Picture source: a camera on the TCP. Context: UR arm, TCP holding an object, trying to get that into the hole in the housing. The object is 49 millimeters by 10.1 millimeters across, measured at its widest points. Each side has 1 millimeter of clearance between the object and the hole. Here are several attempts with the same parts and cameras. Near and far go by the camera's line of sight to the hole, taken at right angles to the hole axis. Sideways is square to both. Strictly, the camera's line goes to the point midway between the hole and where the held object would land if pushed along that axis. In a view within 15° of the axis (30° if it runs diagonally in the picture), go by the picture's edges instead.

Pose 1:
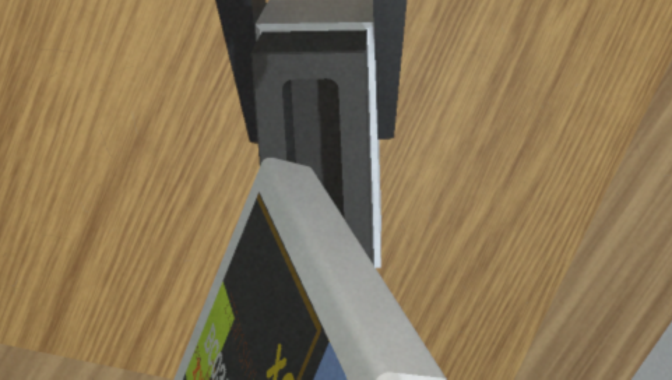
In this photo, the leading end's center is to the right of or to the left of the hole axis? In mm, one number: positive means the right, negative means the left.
-10.2
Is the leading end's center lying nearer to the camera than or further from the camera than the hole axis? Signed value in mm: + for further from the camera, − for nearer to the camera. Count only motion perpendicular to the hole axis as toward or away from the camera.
5.6
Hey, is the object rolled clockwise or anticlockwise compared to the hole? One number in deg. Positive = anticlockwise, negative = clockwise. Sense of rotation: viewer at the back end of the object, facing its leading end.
-25.1
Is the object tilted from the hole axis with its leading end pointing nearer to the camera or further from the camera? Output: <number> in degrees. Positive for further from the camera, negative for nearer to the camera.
5.9
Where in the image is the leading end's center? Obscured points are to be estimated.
(241, 279)

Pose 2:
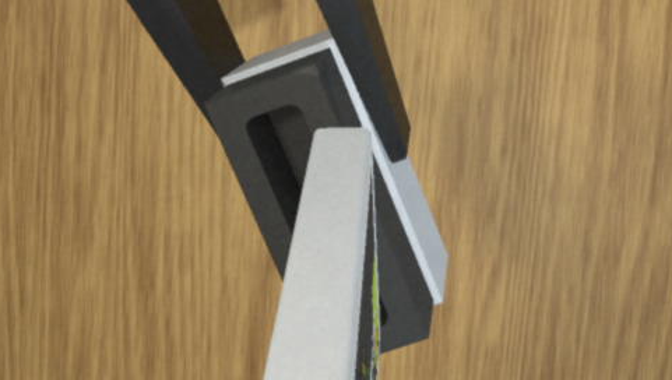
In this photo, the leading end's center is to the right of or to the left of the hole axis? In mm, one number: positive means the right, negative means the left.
6.6
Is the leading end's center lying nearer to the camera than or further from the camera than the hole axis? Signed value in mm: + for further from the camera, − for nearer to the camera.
-5.5
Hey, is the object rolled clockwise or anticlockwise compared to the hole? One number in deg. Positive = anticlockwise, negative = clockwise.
-20.9
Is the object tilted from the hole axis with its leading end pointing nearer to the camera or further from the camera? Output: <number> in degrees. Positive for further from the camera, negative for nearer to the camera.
-10.8
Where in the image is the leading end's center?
(349, 238)

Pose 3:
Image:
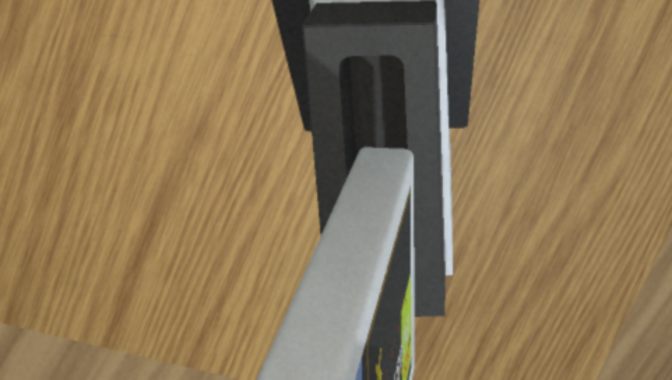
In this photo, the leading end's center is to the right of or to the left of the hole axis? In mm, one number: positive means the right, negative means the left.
4.4
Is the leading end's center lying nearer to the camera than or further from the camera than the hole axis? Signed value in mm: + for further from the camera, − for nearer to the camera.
14.2
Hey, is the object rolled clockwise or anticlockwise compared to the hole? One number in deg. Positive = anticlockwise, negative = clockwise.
-2.1
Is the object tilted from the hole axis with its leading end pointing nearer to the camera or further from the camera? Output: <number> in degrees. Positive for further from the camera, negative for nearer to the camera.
-0.9
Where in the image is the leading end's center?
(388, 263)

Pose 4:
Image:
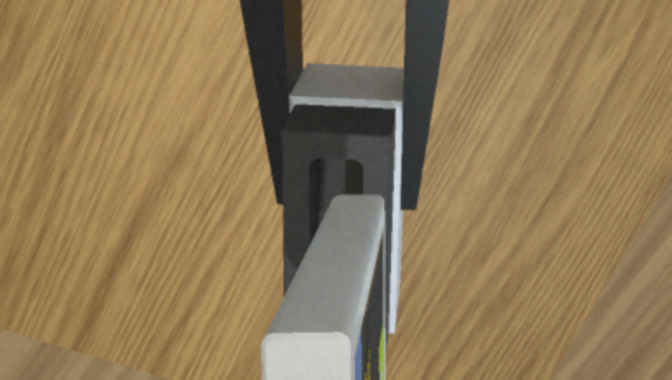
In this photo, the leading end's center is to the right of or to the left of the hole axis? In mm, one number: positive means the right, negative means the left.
7.5
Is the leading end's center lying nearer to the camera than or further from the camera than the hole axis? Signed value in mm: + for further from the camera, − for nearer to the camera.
-7.0
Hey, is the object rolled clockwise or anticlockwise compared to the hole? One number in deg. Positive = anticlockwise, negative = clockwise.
2.9
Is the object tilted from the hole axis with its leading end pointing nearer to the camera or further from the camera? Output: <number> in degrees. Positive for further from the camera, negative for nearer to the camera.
14.0
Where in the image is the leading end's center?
(359, 318)

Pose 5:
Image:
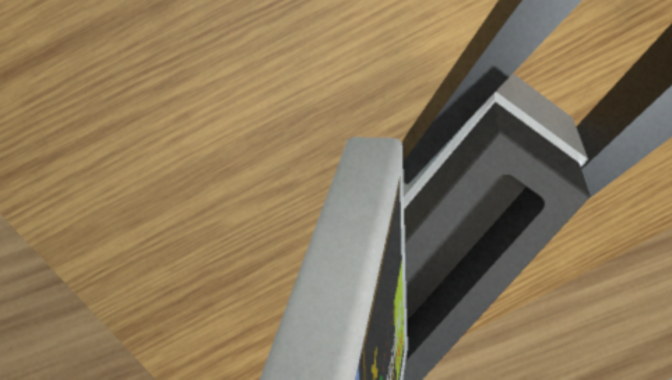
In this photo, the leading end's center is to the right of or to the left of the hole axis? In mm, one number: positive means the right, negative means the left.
-14.6
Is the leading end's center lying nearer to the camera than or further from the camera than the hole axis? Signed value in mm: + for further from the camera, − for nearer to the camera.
-11.9
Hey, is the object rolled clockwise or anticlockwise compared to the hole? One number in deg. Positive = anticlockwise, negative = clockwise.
37.6
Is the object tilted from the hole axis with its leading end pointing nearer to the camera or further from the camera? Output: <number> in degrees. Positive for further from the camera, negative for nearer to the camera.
-4.0
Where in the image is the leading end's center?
(378, 250)

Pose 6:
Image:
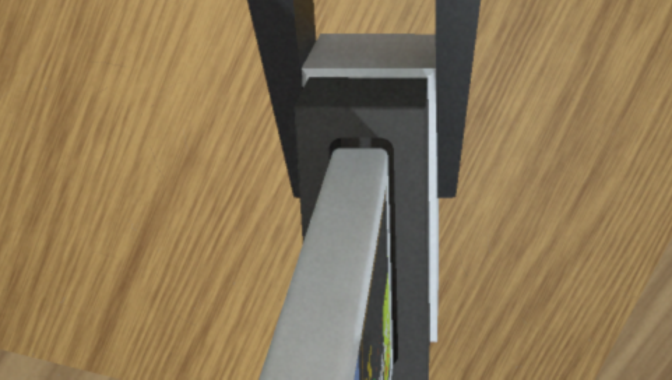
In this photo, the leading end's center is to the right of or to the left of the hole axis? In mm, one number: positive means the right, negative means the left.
0.0
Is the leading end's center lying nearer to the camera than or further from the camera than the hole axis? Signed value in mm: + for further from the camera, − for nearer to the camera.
0.0
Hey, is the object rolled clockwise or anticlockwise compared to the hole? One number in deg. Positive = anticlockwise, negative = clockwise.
0.0
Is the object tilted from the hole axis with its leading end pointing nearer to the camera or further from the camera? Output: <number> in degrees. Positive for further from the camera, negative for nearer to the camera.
0.0
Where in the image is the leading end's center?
(364, 263)

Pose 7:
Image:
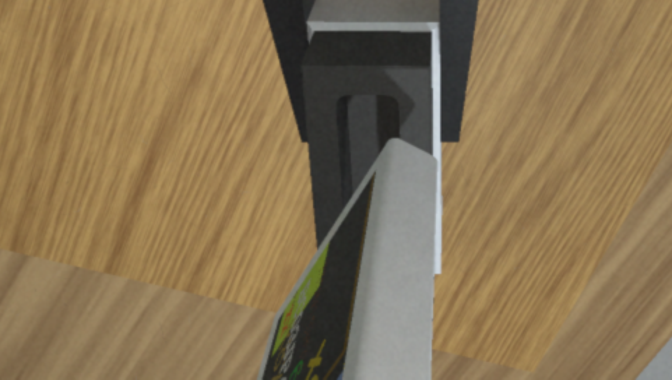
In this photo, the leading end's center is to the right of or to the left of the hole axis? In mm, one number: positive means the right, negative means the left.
-2.6
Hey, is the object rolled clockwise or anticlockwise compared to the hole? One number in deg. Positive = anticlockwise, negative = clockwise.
-30.6
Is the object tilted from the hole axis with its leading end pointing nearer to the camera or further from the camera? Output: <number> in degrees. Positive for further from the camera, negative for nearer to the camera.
1.6
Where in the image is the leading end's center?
(352, 242)

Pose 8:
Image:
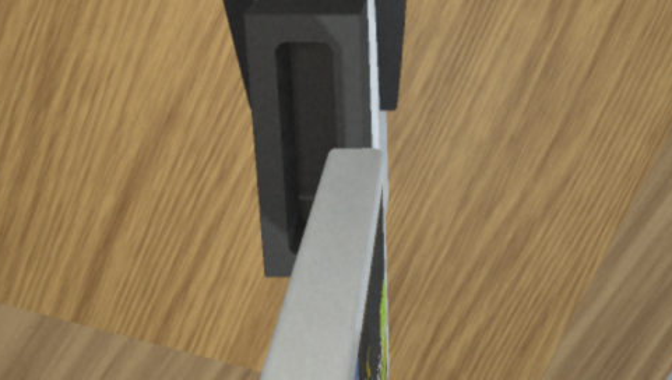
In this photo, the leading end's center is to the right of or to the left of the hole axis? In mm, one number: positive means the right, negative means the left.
15.8
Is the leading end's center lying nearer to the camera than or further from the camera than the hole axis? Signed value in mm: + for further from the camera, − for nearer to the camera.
6.8
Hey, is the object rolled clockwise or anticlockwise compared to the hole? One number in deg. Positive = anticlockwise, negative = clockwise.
0.0
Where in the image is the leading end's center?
(360, 263)
